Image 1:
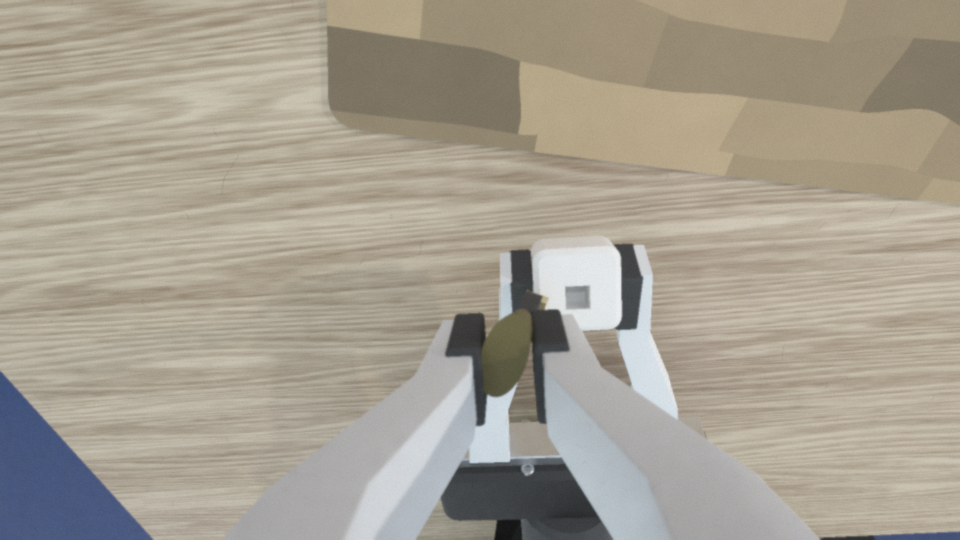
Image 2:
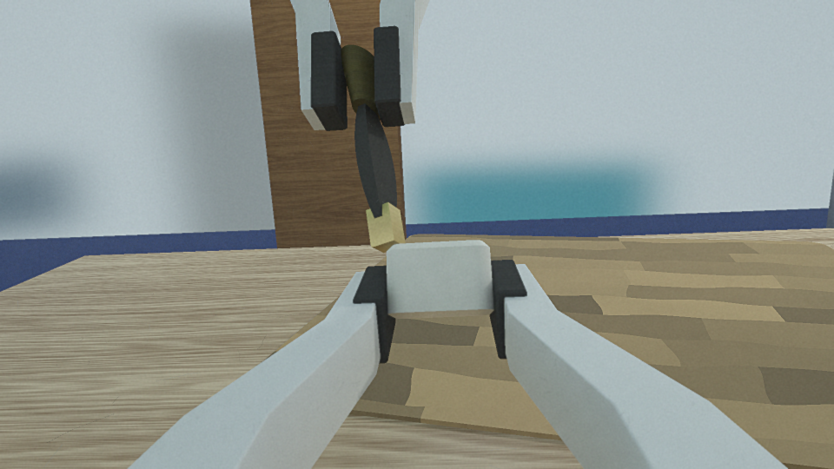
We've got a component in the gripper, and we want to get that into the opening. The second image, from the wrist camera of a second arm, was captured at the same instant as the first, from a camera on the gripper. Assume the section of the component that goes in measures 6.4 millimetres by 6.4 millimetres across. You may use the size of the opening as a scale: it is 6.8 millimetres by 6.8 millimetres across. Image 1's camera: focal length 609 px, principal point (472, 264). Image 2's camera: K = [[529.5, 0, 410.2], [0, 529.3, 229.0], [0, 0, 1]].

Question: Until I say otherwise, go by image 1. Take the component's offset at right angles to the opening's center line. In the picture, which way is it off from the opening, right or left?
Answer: left
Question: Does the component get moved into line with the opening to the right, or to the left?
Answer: right
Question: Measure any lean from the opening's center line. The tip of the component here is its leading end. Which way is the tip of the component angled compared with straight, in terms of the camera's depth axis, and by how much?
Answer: Away from the camera, 9°
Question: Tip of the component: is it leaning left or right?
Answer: Right.
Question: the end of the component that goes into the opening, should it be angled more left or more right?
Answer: left
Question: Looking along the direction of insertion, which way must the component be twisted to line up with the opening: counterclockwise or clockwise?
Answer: counterclockwise
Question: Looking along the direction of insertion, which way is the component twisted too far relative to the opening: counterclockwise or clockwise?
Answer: clockwise
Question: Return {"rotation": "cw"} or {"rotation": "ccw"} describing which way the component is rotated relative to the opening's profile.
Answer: {"rotation": "cw"}
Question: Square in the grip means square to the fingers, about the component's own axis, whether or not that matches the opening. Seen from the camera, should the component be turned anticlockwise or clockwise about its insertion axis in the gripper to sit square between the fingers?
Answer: Anticlockwise
